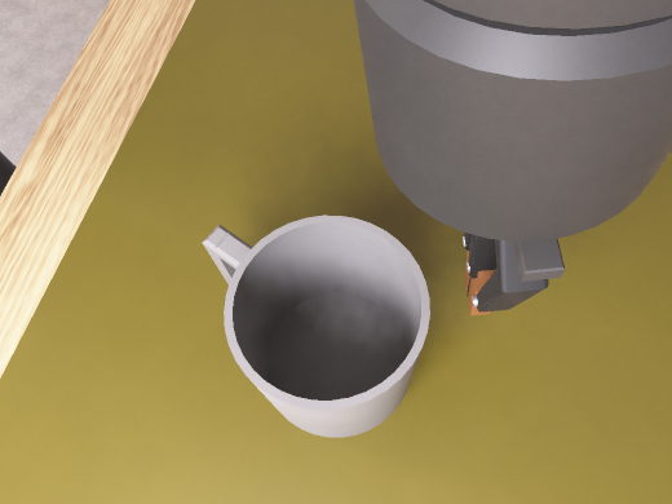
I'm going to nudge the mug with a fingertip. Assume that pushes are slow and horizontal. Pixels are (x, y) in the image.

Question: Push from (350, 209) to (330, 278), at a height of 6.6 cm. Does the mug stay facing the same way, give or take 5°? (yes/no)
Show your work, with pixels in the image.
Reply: In the image, it goes mostly down.
The center of mass is at (324, 333). Projected to the push's height, it's at (320, 314).
The push's line passes through the center of mass.
Pushing down, through the center of mass, slides it with almost no turn.
Answer: yes
